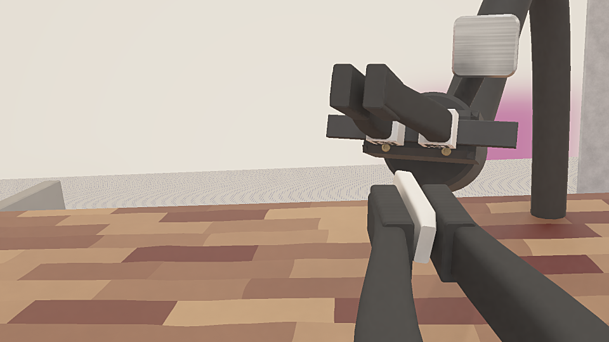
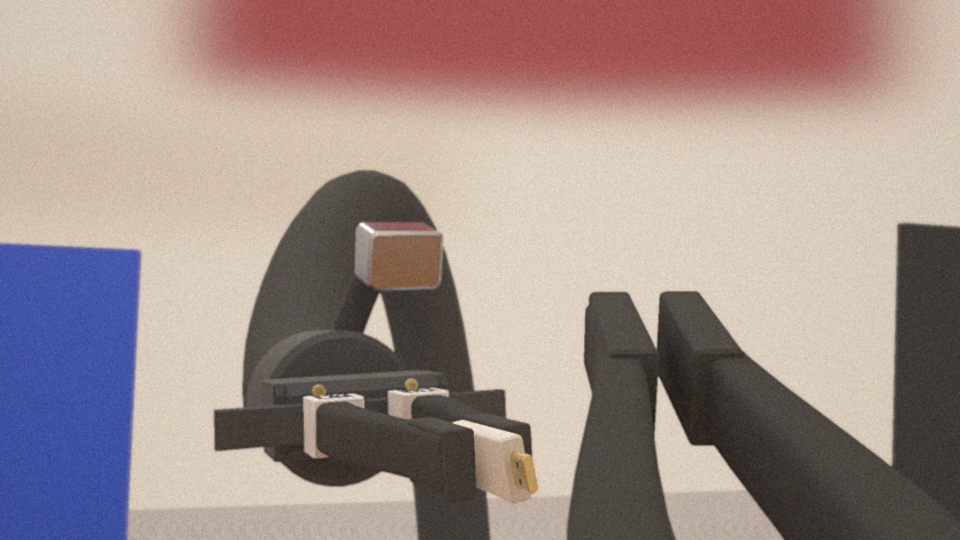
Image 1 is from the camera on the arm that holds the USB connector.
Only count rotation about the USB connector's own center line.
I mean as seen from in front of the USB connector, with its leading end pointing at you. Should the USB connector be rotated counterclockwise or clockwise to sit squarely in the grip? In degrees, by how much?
Clockwise, 9 degrees
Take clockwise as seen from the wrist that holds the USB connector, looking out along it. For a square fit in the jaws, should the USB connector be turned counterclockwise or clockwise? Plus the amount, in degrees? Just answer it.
Counterclockwise, 9 degrees
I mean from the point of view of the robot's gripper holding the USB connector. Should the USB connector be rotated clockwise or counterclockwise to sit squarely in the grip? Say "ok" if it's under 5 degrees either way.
Counterclockwise
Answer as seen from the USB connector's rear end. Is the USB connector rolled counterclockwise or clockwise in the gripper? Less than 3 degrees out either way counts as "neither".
Clockwise
